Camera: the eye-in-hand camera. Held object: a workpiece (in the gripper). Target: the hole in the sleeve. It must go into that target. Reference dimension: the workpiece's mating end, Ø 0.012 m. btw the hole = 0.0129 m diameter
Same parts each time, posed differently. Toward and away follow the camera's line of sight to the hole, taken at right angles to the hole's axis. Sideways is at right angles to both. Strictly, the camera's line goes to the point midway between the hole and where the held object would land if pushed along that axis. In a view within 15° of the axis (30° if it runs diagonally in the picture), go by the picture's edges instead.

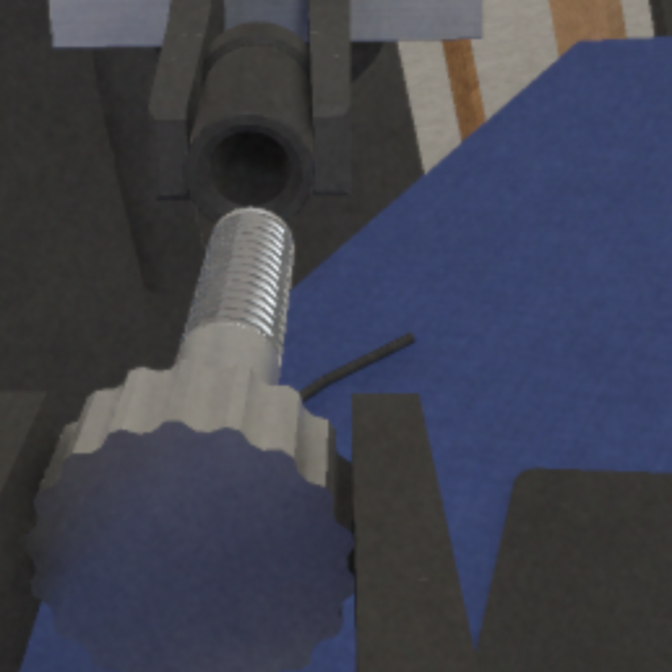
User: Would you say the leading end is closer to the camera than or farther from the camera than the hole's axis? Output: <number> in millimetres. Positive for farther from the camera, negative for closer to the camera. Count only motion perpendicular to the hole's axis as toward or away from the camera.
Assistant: 1.3
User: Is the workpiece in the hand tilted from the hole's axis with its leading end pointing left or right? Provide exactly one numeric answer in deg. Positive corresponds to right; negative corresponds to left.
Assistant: 3
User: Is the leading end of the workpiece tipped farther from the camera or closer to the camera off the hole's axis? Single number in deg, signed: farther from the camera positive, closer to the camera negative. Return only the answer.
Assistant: 0
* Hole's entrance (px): (249, 173)

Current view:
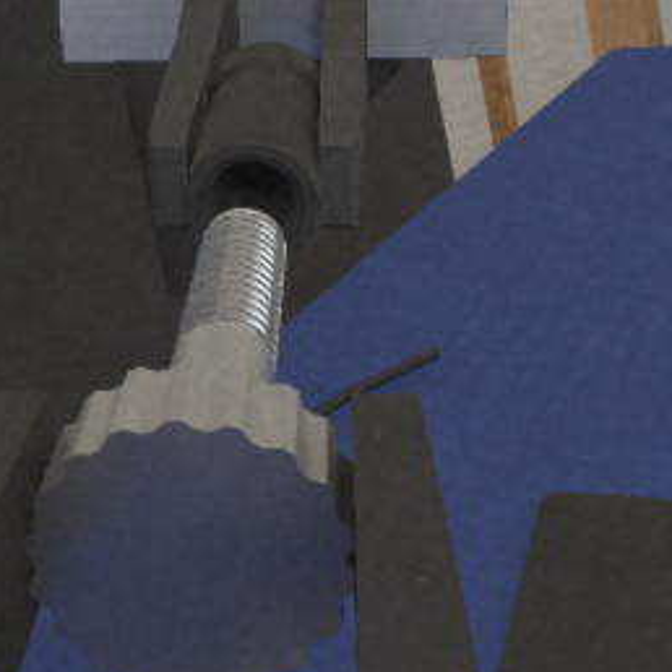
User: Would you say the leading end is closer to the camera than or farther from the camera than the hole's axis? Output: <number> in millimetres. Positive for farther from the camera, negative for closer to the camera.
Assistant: 0.0
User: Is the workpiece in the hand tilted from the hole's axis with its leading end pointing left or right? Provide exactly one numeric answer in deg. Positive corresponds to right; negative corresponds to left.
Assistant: 0
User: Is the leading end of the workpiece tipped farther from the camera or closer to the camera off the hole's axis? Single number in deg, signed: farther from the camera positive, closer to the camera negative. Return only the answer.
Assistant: 0
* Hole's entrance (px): (251, 206)

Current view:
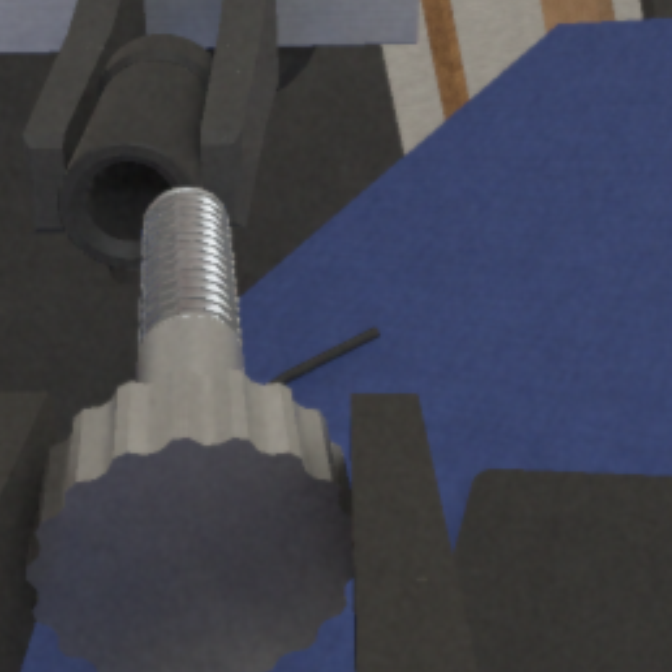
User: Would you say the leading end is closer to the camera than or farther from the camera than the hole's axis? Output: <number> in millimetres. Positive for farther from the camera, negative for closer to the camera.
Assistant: -4.0
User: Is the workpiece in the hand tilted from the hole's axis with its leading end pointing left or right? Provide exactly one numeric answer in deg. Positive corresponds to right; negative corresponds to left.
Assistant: -7
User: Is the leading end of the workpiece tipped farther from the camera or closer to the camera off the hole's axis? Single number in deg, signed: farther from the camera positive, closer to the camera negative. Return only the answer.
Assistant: -2
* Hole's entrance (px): (128, 207)

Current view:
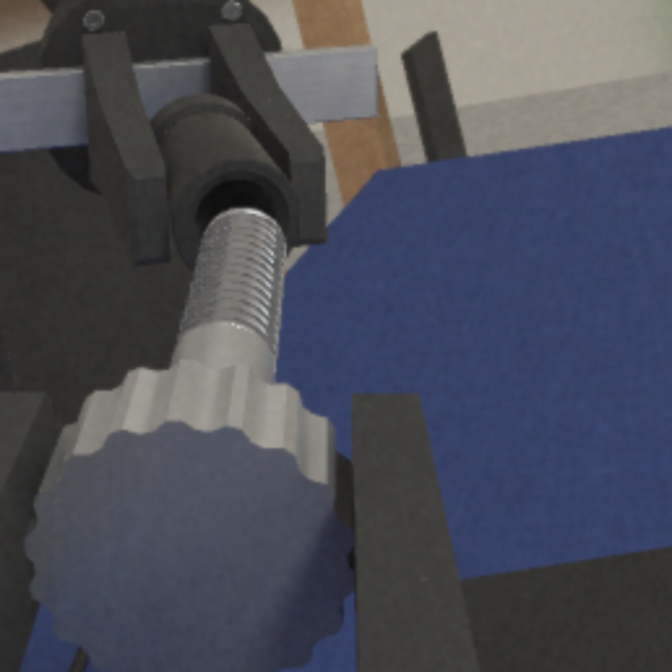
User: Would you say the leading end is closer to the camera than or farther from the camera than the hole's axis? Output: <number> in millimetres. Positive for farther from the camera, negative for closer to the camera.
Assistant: -3.8
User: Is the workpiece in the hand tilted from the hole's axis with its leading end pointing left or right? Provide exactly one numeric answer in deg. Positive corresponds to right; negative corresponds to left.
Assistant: 18
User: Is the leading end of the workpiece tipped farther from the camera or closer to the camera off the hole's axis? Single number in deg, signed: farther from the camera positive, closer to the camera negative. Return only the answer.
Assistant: -1
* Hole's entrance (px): (238, 222)
